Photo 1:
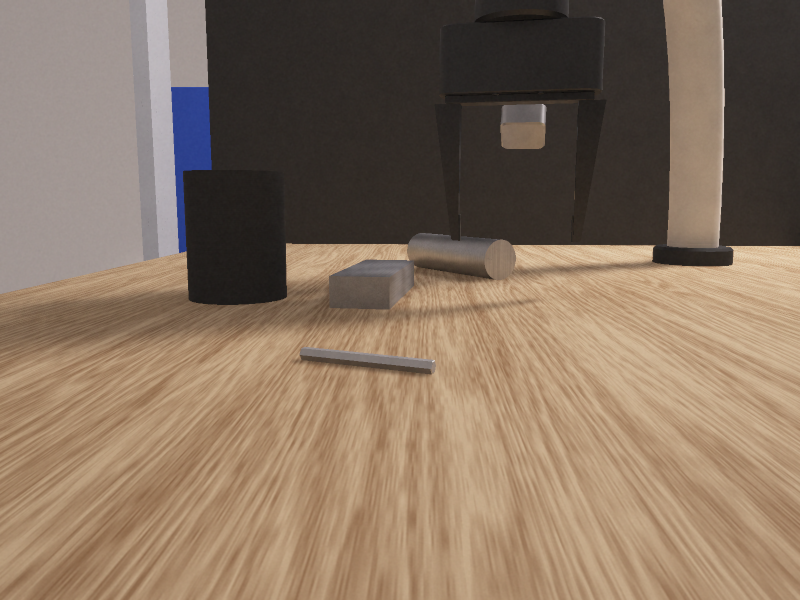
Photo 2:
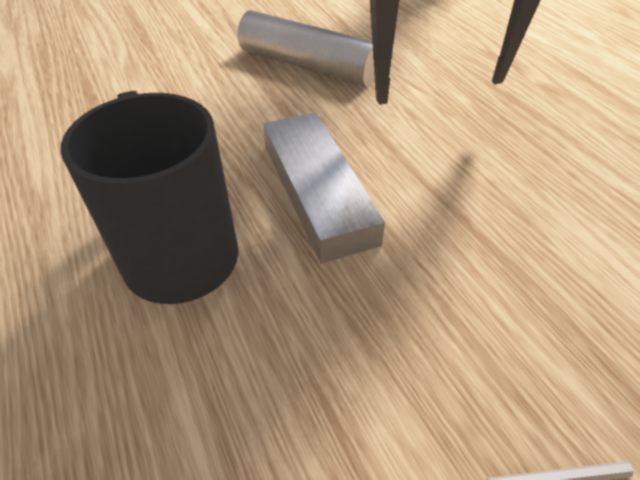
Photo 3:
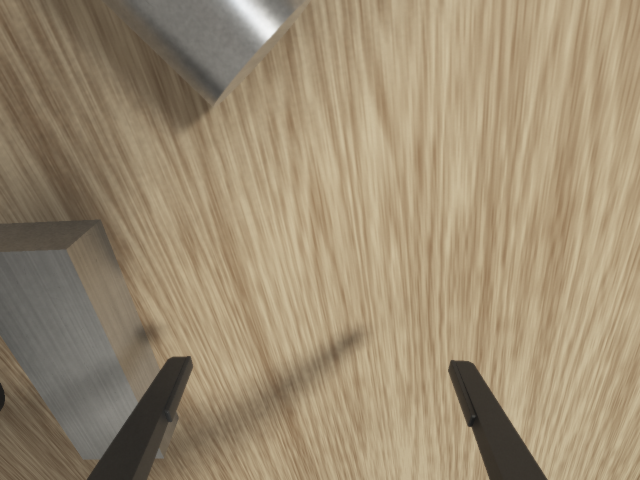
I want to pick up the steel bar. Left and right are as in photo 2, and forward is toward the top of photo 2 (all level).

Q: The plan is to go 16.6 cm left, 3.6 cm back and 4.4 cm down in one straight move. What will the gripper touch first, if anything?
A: The steel bar
